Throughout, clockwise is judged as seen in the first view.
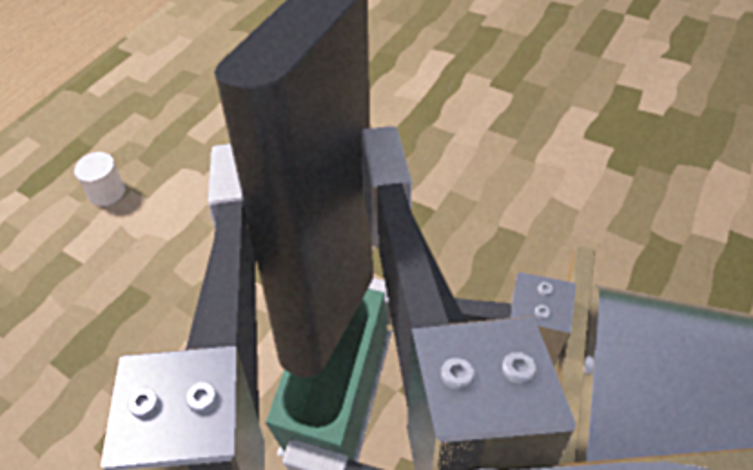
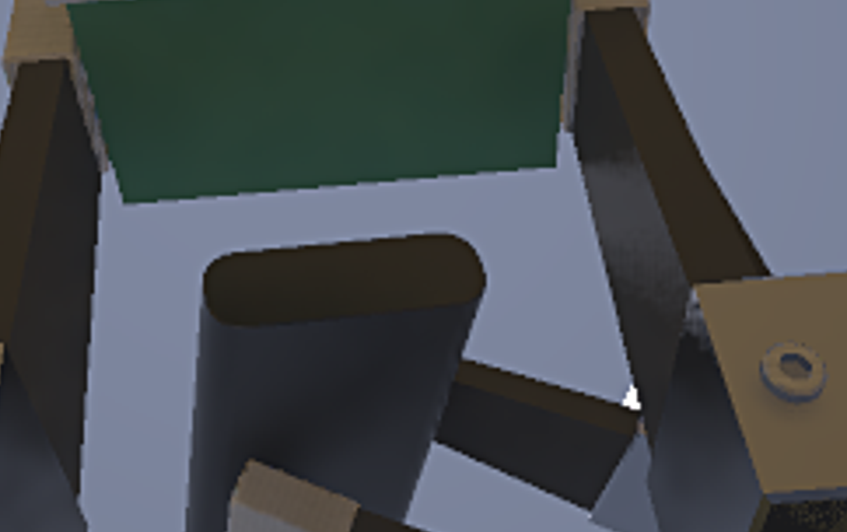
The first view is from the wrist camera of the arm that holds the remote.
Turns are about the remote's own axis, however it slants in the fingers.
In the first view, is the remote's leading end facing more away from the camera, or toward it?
away

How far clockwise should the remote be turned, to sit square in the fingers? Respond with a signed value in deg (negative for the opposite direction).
-32

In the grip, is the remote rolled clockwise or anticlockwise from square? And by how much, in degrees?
32° clockwise
